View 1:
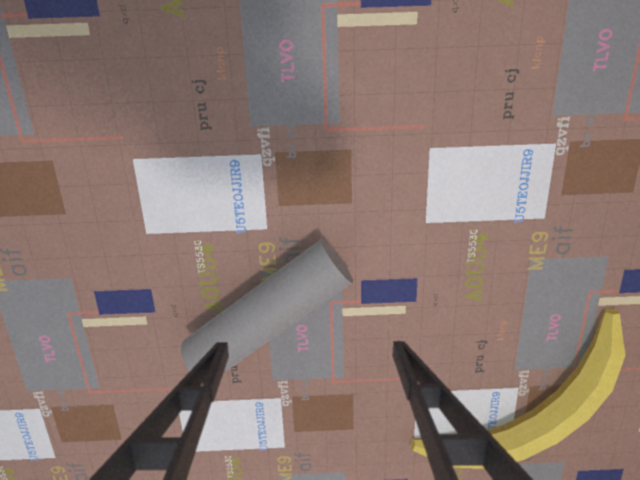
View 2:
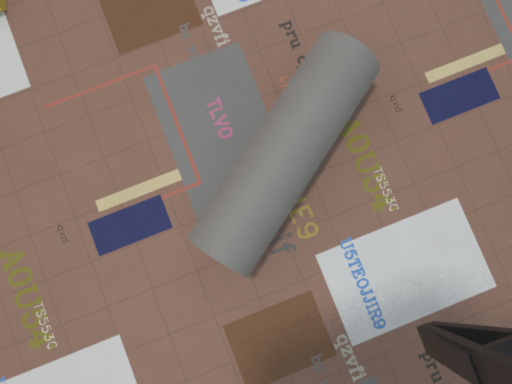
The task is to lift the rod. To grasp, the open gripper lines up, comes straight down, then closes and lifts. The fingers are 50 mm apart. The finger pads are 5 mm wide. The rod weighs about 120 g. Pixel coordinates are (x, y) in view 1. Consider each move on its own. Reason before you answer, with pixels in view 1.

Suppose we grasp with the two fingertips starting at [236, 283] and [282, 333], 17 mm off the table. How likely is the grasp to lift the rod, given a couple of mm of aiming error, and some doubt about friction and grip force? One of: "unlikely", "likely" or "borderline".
Way in: clear.
The fingers overlap it by 19 mm from their tips.
Width at the pads: 36 mm
Once gripped, the pads press on it head-on.
Weight: about 120 g
Center of mass: [265, 311], 3 mm horizontally from the middle of where it's gripped
The pads can hold that.
Answer: likely

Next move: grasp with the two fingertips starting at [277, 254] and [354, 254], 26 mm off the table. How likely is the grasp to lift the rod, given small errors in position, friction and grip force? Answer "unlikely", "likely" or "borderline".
Way in: clear.
The fingers overlap it by 9 mm from their tips.
They meet a corner or a slope.
That's too steep for friction to hold.
Answer: unlikely

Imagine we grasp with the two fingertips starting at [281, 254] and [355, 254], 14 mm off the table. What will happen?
Way in: clear.
The fingers overlap it by 22 mm from their tips.
They meet a corner or a slope.
That's too steep for friction to hold.
Answer: It slips out as the fingers close.

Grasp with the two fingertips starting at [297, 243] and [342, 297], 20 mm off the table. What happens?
Way in: clear.
The fingers overlap it by 16 mm from their tips.
Width at the pads: 35 mm
Once gripped, the pads press on it about 5° from head-on.
Weight: about 120 g
Center of mass: [265, 311], 49 mm horizontally from the middle of where it's gripped
The pads can hold that.
Answer: It's held firmly, and lifts cleanly.

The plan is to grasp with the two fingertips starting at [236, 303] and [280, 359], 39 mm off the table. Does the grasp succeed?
Way in: clear.
Between the pads: nothing. They close 3 mm short of it.
Answer: No.

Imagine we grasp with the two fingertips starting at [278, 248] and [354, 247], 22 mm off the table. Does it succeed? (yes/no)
Way in: clear.
The fingers overlap it by 11 mm from their tips.
They meet a corner or a slope.
That's too steep for friction to hold.
Answer: no
